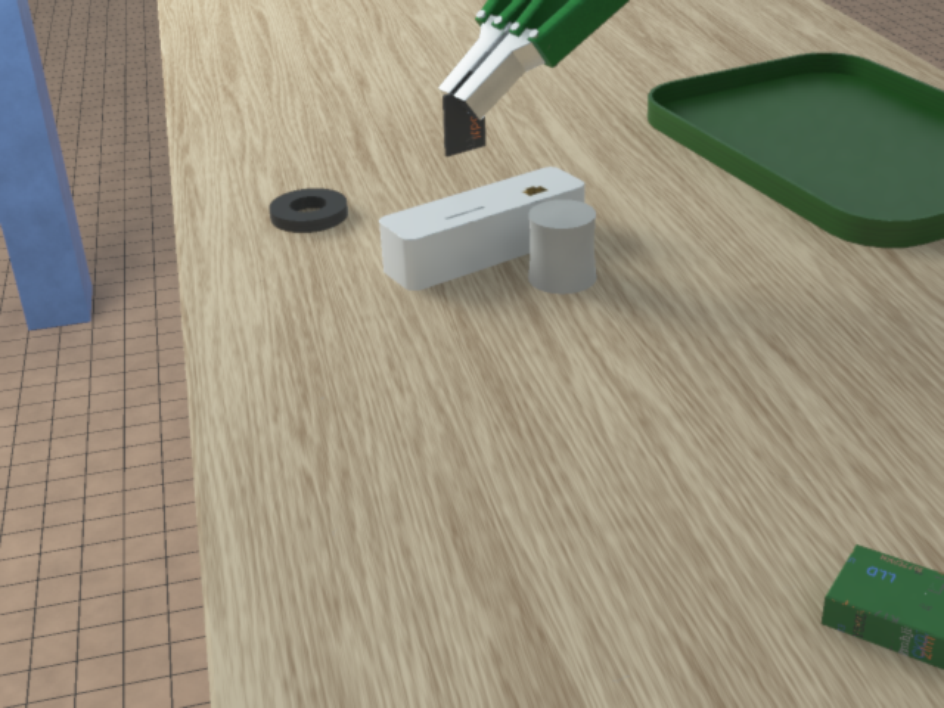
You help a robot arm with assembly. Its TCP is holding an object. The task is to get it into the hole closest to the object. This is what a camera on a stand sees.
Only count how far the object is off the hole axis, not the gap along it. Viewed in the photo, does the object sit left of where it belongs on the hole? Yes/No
No
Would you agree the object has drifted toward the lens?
Yes
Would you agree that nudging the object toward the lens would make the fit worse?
Yes
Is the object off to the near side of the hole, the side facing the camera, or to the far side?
near
